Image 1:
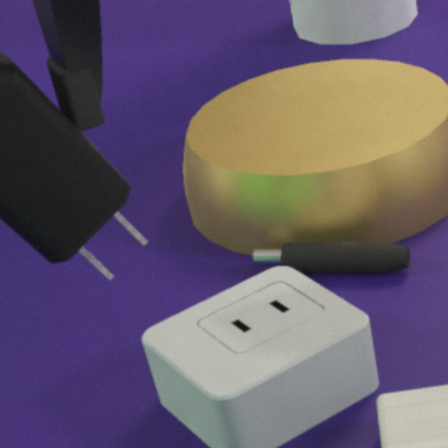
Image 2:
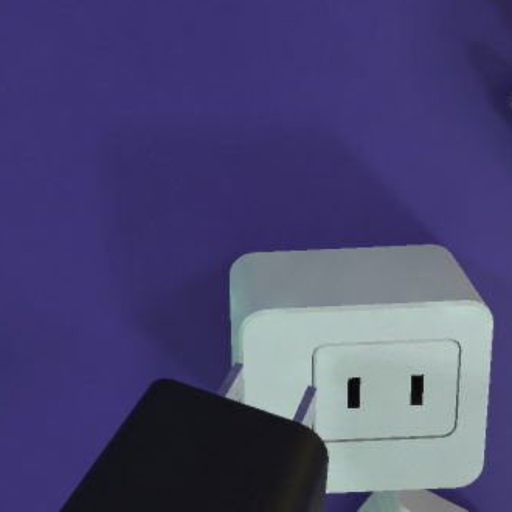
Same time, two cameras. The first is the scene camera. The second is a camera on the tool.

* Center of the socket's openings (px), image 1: (260, 316)
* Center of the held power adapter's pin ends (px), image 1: (125, 257)
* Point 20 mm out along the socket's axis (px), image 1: (246, 253)
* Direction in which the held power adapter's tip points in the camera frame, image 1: [0.45, 0.49, 0.74]
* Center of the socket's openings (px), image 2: (385, 391)
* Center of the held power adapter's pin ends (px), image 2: (275, 388)
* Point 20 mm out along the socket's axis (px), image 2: (415, 468)
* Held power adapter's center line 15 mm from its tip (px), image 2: (244, 450)
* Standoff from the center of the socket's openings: 22.4 mm
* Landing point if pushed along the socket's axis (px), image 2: (259, 311)
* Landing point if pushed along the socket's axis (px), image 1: (146, 327)
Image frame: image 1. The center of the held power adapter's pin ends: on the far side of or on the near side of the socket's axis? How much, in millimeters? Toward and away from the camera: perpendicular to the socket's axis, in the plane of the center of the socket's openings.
8.6 mm to the far side
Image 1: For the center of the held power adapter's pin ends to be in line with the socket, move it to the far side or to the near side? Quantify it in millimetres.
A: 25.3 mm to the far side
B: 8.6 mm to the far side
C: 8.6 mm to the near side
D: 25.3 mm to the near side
C
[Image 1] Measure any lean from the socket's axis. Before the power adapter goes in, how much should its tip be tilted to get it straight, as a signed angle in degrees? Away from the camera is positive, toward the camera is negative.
-11°
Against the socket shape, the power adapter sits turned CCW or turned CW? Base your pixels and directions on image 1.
CW
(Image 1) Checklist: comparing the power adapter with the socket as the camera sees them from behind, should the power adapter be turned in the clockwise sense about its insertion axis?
No
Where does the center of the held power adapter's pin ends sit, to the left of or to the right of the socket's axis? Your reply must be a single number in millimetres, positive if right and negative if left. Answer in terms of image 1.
-31.0
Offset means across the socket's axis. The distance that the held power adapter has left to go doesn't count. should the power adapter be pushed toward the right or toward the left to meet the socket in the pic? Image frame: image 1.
toward the right
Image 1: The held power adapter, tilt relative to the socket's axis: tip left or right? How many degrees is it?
24 degrees right
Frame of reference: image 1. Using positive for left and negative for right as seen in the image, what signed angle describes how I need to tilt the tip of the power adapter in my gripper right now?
24°
